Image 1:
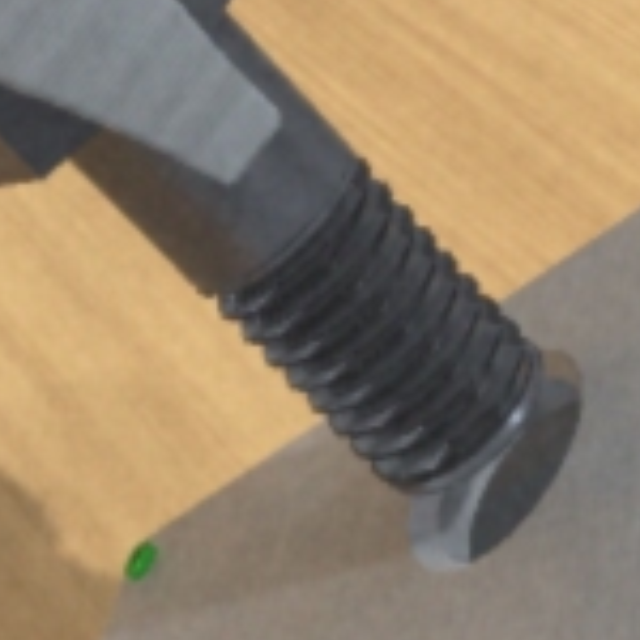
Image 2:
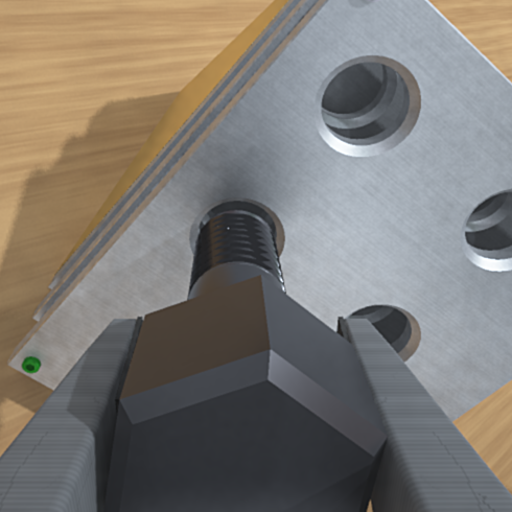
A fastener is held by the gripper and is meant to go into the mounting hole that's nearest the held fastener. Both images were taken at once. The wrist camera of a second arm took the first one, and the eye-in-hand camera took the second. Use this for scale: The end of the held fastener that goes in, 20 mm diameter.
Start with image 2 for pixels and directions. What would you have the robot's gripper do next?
Swing the fastener's rear end 10° away from the viewer, pivoting on its tip. Shift the fastener 1 mm away from the viewer. Then push it straight in.
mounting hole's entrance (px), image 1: [492, 457]
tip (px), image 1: [467, 421]
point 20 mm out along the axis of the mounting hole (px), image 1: [335, 344]
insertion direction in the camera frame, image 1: [0.77, 0.58, 0.27]
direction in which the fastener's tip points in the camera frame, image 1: [0.65, 0.70, 0.29]
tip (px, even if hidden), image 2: [236, 245]
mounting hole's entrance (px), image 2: [237, 239]
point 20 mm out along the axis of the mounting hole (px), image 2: [236, 291]
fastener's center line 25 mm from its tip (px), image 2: [237, 298]
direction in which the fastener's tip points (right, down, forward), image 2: [-0.02, -0.21, 0.98]
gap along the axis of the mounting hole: 4 mm
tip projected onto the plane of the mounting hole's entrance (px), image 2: [236, 235]
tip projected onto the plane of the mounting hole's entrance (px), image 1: [500, 445]

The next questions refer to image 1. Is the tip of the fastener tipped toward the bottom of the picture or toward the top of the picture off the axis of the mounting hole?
down

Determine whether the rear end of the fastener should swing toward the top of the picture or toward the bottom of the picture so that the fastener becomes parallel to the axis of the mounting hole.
down

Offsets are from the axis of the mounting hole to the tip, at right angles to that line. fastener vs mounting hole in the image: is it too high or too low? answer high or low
high

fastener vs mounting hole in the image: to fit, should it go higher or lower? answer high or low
low
